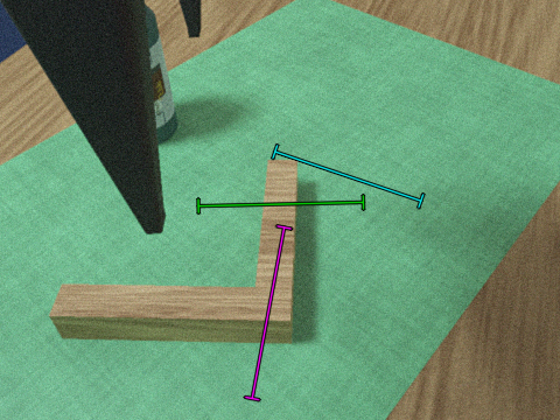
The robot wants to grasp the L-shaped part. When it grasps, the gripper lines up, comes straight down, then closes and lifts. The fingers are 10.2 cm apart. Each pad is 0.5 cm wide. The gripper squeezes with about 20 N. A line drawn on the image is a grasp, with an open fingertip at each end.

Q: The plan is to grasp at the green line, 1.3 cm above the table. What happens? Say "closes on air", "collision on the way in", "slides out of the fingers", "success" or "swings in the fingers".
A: success
